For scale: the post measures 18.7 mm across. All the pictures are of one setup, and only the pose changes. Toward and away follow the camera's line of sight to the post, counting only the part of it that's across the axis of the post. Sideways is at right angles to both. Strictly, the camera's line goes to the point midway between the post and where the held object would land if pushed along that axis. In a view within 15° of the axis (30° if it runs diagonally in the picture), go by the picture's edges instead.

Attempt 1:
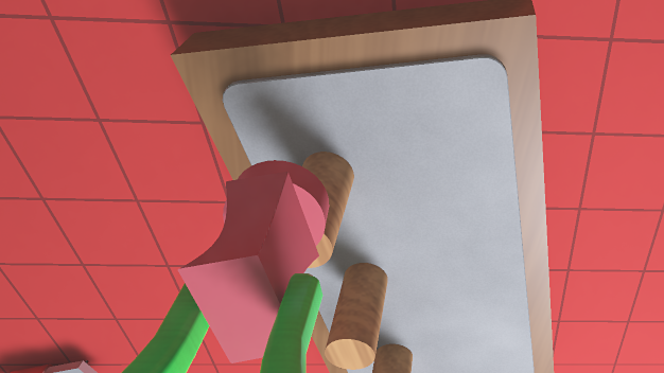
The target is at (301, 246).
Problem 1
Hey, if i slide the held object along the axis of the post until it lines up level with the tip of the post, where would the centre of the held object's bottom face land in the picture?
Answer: (287, 189)

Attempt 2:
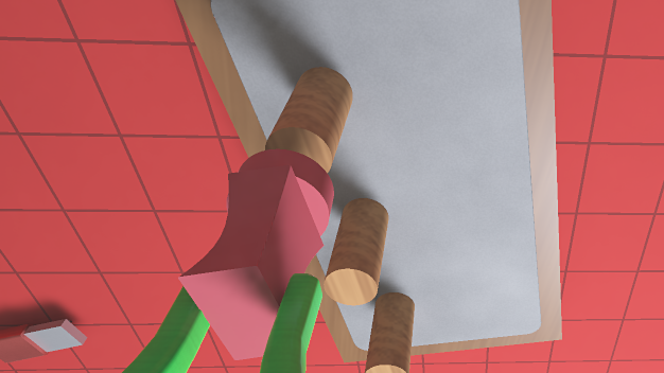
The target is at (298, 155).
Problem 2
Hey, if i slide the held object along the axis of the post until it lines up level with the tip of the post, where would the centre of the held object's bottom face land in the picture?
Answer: (296, 163)

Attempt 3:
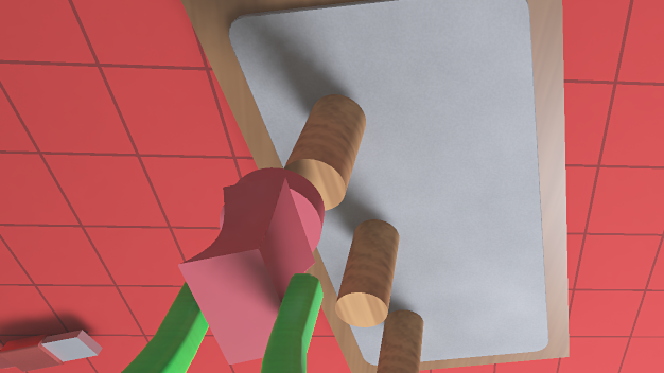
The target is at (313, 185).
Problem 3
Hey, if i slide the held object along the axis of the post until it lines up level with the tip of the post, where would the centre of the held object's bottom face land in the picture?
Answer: (287, 188)

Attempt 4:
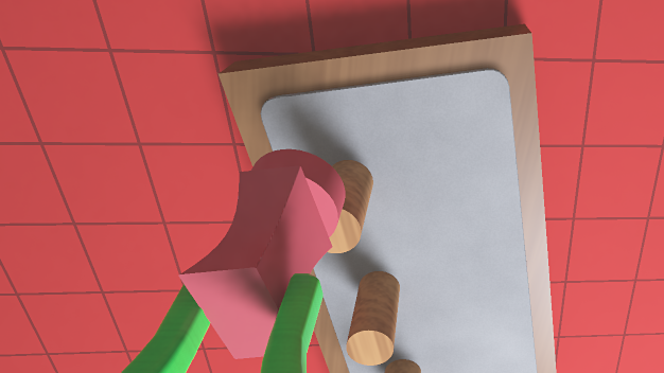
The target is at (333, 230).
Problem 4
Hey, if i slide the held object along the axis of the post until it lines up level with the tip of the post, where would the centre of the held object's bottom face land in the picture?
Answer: (317, 150)
